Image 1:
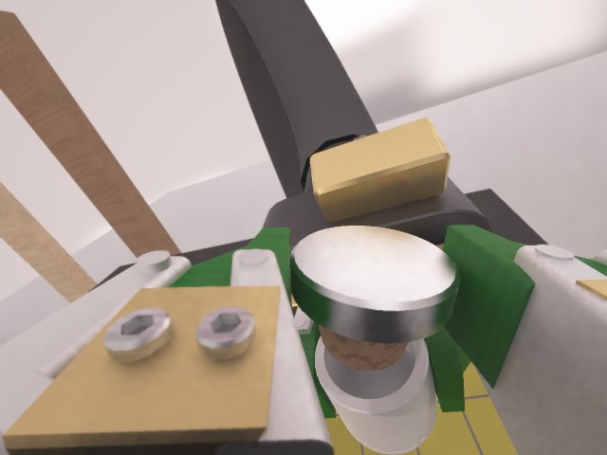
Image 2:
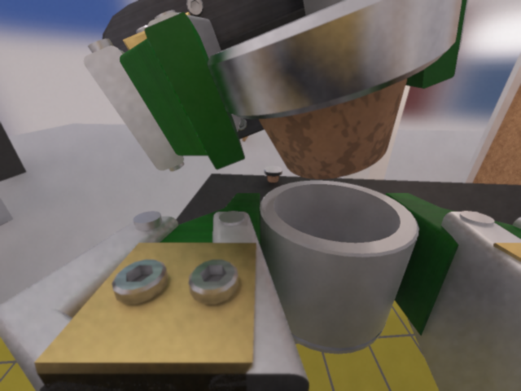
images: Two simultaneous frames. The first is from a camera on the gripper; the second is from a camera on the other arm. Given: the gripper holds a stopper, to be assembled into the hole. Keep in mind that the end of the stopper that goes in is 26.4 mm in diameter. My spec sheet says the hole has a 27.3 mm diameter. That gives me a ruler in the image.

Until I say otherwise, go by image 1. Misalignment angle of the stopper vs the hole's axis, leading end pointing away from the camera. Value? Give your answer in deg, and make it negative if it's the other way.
-6.5

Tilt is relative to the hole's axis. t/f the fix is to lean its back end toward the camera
true

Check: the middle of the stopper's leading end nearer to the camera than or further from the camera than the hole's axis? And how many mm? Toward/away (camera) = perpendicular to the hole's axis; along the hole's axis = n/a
Nearer, 3.5 mm

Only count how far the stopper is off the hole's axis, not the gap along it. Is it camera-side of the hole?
Yes.
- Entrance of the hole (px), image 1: (366, 349)
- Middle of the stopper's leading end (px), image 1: (361, 335)
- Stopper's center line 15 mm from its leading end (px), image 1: (366, 288)
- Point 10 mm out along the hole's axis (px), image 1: (359, 329)
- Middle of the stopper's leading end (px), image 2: (332, 150)
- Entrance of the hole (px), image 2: (332, 206)
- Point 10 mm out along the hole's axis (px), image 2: (339, 164)
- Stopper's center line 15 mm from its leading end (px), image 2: (321, 78)
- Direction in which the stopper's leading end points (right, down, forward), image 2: [0.32, 0.77, 0.56]
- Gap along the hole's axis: 12.2 mm
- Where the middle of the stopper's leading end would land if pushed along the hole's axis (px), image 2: (325, 199)
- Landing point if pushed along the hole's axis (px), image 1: (370, 360)
